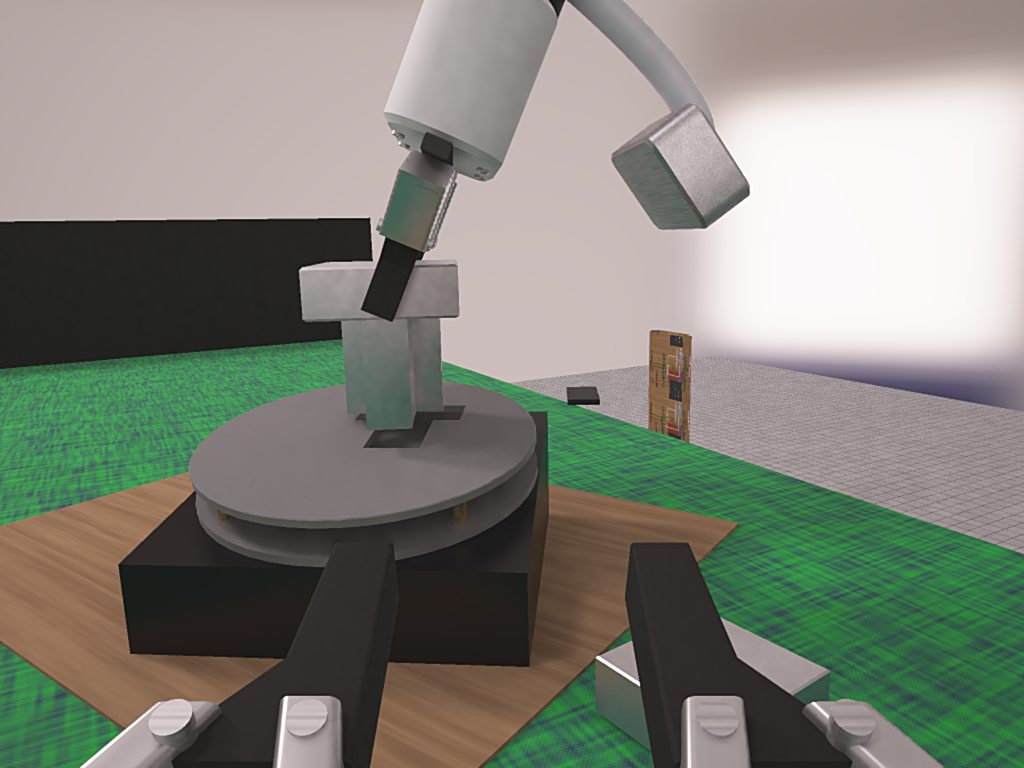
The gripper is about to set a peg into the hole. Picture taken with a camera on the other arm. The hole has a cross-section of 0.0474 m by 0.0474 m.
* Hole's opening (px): (404, 425)
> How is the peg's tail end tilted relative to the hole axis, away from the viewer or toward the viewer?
Away
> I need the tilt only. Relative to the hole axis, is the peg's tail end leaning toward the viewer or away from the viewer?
Away
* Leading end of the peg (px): (393, 417)
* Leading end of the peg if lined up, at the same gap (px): (402, 412)
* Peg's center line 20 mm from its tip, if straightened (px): (389, 372)
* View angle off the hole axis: 68°
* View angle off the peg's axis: 77°
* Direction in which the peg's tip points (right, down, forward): [0.02, 0.98, 0.20]
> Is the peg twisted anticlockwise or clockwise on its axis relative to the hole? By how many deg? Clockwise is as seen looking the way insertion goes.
10° anticlockwise
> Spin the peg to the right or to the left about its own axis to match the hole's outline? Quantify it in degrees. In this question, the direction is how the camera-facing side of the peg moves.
10° left
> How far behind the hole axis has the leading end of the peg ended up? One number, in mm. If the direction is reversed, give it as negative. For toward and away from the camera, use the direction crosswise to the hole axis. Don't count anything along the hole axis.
-4.5
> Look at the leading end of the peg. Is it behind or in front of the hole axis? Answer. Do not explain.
In front
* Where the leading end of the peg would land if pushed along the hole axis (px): (395, 430)
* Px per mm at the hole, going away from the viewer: 0.9
